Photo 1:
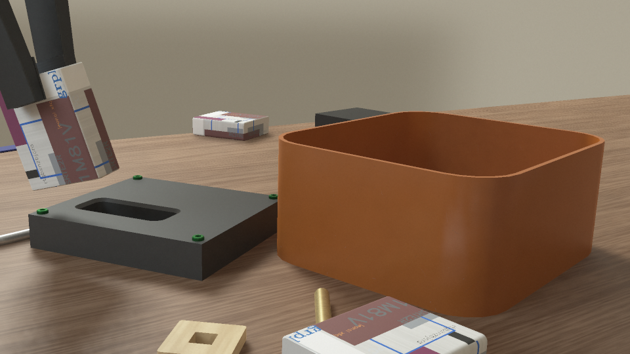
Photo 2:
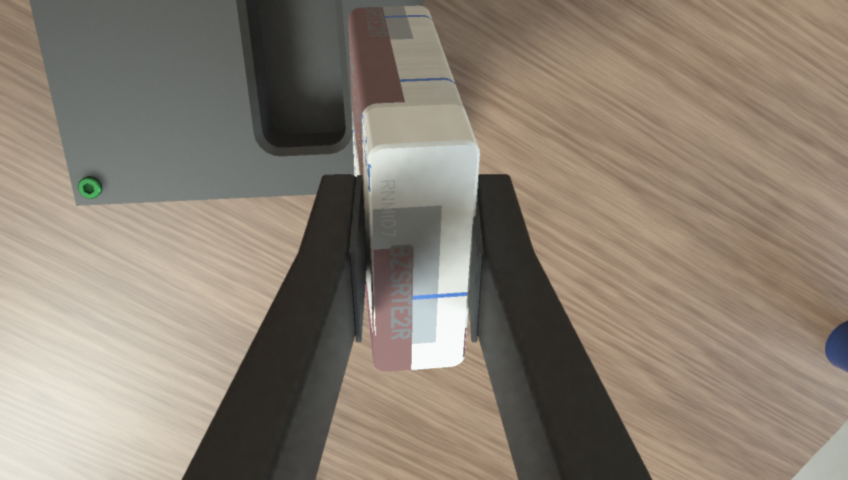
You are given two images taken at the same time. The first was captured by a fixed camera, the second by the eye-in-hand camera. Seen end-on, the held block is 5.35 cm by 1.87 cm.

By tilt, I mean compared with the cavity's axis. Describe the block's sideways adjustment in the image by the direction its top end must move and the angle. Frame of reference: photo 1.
Right, 16°
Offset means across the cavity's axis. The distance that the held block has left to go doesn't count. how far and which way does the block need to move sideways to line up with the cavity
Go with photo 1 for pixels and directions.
28.0 mm right
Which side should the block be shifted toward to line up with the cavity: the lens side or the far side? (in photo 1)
the far side
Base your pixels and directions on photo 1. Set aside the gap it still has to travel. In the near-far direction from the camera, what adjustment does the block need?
Move it farther from the camera.
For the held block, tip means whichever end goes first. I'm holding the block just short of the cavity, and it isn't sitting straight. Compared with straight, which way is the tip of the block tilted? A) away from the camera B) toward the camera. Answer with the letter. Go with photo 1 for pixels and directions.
B
